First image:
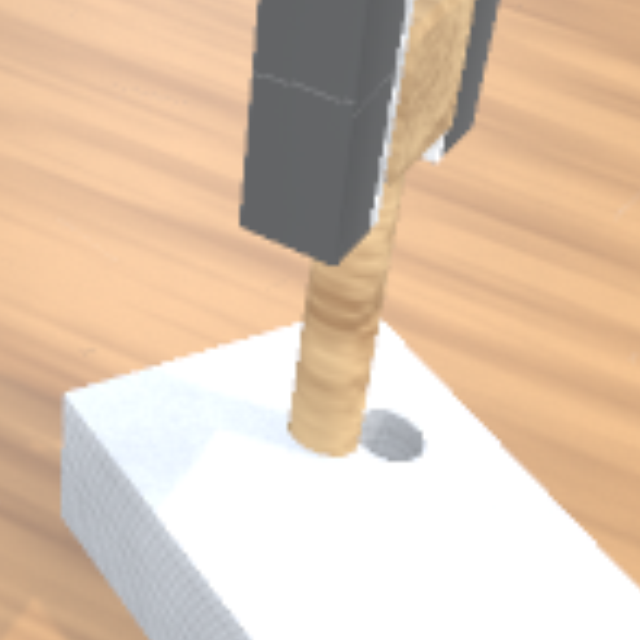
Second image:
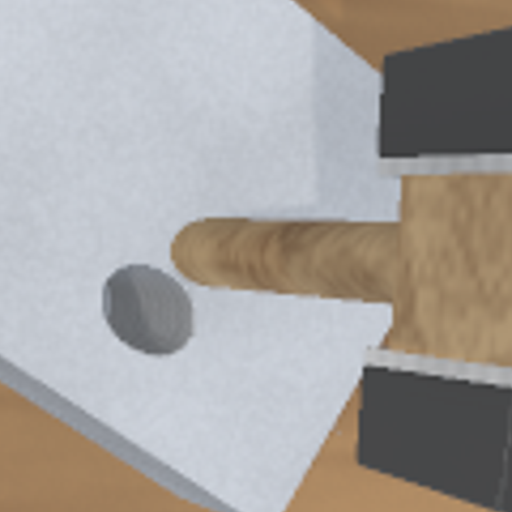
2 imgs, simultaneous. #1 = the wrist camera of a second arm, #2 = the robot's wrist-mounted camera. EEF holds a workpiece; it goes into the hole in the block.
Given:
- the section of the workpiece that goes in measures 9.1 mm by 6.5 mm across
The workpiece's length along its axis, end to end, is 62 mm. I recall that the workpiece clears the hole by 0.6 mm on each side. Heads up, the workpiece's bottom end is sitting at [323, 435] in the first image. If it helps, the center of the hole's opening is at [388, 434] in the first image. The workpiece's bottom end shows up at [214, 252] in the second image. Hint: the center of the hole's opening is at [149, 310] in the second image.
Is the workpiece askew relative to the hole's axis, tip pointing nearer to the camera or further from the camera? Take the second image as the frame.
further
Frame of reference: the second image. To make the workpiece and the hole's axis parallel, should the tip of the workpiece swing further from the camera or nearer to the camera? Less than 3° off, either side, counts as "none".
none
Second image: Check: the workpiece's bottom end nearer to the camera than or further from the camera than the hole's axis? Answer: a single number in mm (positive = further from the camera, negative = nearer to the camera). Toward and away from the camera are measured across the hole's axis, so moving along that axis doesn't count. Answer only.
+5.3
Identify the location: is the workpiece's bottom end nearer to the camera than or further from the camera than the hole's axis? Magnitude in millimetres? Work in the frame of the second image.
5.3 mm further
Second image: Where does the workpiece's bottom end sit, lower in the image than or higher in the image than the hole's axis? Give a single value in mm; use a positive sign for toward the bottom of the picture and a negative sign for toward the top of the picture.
-6.3
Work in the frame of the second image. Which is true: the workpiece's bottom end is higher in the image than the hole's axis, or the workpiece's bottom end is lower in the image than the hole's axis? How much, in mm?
6.3 mm higher
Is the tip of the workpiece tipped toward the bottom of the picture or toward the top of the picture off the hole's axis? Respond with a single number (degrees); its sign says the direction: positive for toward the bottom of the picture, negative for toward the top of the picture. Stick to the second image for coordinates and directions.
+2
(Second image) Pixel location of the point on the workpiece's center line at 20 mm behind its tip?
[315, 258]
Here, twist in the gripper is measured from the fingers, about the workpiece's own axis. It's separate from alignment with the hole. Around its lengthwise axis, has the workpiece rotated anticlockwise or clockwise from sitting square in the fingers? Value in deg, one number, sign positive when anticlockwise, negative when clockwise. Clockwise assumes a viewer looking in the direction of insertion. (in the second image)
0
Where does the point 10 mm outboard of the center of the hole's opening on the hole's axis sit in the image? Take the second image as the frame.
[197, 319]
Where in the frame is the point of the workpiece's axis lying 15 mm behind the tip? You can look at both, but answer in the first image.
[338, 340]
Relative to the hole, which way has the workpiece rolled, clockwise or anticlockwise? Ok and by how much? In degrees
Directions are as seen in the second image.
30° anticlockwise
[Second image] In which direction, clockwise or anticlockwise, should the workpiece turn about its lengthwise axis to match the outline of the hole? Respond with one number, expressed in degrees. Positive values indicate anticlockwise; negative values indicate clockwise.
-30
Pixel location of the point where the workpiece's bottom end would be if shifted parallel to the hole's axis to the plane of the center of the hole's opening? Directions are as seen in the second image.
[209, 252]
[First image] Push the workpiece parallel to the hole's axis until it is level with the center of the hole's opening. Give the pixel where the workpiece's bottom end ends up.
[322, 441]
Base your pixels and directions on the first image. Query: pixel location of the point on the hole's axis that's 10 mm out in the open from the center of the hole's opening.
[398, 369]
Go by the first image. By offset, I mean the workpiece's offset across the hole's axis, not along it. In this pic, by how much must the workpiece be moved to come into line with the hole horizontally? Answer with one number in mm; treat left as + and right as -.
-7.7 mm
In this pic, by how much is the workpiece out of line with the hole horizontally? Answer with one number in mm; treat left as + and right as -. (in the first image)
+7.7 mm
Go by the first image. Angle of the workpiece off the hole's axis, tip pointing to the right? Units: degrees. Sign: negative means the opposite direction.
-1
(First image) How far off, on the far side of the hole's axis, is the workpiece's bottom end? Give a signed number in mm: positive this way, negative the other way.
-2.8
